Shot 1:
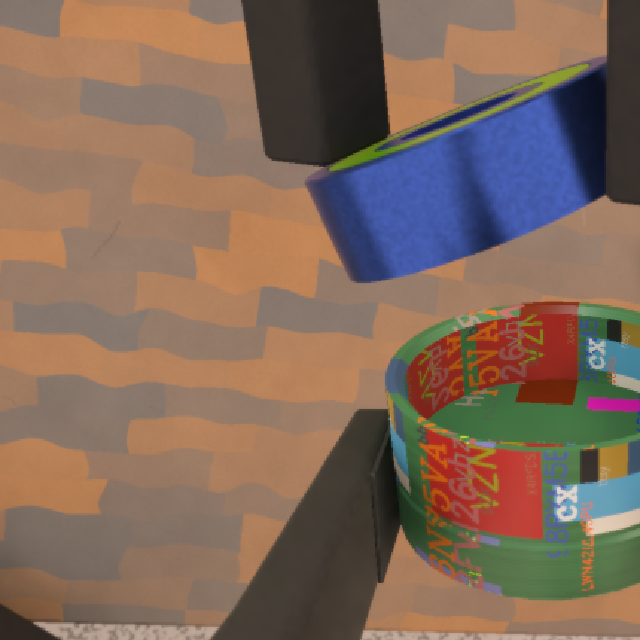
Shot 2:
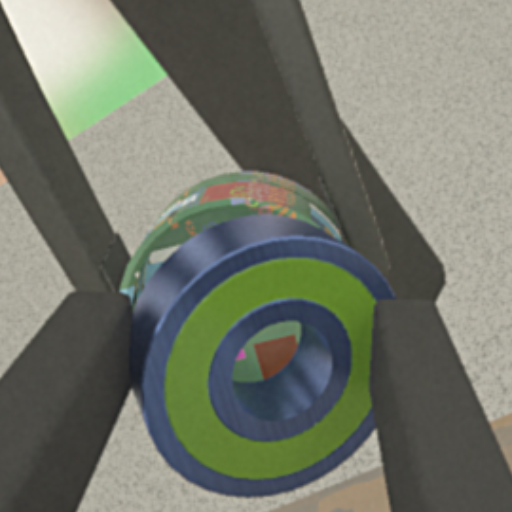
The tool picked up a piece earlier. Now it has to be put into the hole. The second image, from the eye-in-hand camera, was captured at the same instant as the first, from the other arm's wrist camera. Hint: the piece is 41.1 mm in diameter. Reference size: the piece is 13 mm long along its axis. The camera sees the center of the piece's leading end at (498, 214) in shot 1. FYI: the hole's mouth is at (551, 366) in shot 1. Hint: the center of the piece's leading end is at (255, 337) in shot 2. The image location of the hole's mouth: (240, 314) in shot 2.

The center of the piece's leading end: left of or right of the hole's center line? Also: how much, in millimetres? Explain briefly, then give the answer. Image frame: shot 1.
Leading end at (498, 214), hole at (551, 366)
Gap along the axis ≈ 23.9 mm
Pushed straight in, it lands at (505, 380)
Its miss has a component of 46.7 px left
Scale that way ≈ 7.11 px/mm
Offset = 46.7 / 7.11 = 6.6 mm
Final answer: 6.6 mm left
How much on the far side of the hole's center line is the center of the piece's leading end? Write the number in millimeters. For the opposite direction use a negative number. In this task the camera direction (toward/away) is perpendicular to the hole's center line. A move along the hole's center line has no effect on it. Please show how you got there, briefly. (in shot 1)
Shot 1: leading end at (498, 214), hole at (551, 366)
Shot 2: leading end at (255, 337), hole at (240, 314)
Let g be the gap along the axis, d the offset away from shot 1's camera, and s the offset to the right in shot 1
s ≈ -6.6 mm
In shot 1 it looks 19.6 mm out along the axis: 0.89 g + 0.45 d + 0.01 s = 19.6
In shot 2 it looks 3.1 mm across the axis (right is positive): 0.57 d - 0.82 s = 3.1
Solving: g = 24.1 mm, d = -4.1 mm
Final answer: -4.1
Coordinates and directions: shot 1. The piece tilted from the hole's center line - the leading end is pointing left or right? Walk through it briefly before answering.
Leading end at (498, 214)
10 mm back along its center line: (467, 138)
If it were straight, that would be at (494, 135)
The difference has a component of 27.6 px left
At about 8.12 px/mm, that's 27.6 / 8.12 = 3.4 mm
Its tail end leans asin(3.4 / 10) = 20° that way, so its leading end points right
Final answer: Right
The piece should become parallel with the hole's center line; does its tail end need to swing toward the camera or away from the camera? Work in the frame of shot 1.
Toward
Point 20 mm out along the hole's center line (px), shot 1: (549, 232)
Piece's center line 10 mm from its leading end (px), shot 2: (276, 363)
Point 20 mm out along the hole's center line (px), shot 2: (230, 362)
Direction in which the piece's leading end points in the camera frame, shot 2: [-0.40, -0.22, 0.89]
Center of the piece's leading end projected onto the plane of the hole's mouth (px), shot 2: (262, 284)
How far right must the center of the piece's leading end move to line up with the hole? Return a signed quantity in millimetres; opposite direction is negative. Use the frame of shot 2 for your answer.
-3.3
